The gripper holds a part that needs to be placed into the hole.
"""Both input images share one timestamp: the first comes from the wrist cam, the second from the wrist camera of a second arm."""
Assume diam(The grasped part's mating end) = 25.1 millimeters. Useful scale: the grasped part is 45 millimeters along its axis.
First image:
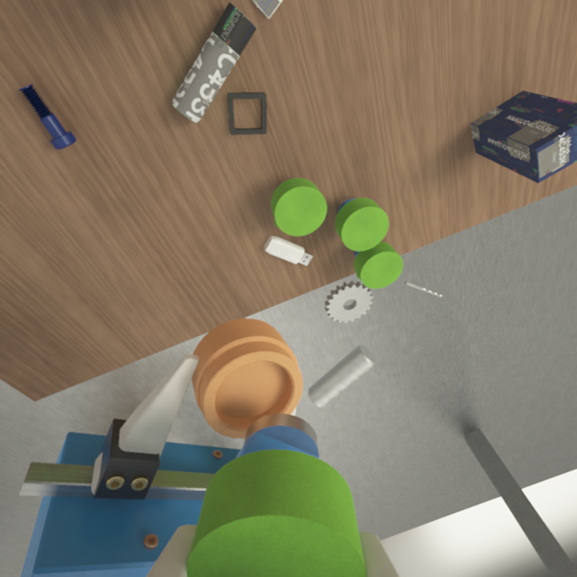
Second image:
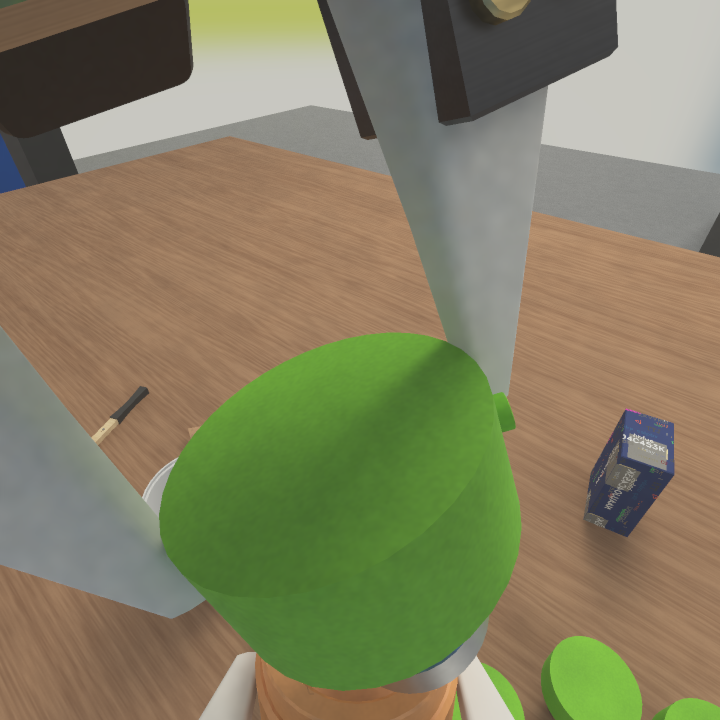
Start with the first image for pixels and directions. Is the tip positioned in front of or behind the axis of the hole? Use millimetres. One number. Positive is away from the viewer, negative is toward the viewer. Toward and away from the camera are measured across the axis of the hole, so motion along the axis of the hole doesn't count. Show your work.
The first image: tip at (281, 434), hole at (255, 397)
The second image: tip at (418, 617), hole at (356, 617)
Let g be the gap along the axis, d the offset away from the first image's camera, and s the offset to the right in the first image
s ≈ 2.7 mm
In the first image it looks 15.4 mm out along the axis: 0.67 g + 0.75 d - 0.01 s = 15.4
In the second image it looks 0.1 mm out along the axis: 0.6 g - 0.57 d + 0.57 s = 0.1
Solving: g = 9.3 mm, d = 12.3 mm
Answer: 12.3
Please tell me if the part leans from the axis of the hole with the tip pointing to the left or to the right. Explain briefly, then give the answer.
Tip at (281, 434)
30 mm back along its center line: (278, 517)
If it were straight, that would be at (318, 513)
The difference has a component of 38.2 px to the left
At about 3.77 px/mm, that's 38.2 / 3.77 = 10.1 mm
Its rear end leans asin(10.1 / 30) = 20° that way, so its tip points to the right
Answer: Right
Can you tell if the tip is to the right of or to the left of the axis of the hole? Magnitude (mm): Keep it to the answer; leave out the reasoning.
Right, 2.7 mm
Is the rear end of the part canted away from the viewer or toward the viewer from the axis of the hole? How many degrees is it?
Toward, 9°
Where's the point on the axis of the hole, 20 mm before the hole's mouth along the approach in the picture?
(273, 438)
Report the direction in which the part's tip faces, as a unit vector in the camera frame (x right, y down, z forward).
[0.02, -0.35, 0.94]
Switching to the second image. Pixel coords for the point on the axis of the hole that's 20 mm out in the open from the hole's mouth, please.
(356, 539)
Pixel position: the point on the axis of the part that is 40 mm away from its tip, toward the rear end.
(333, 454)
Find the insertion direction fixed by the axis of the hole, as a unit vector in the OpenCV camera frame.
[0.00, 0.92, 0.39]
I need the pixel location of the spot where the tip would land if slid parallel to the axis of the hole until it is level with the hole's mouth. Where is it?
(415, 652)
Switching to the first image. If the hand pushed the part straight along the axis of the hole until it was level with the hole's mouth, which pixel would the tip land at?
(272, 416)
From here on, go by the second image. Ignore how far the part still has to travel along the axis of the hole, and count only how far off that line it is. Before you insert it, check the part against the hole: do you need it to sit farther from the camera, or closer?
Farther
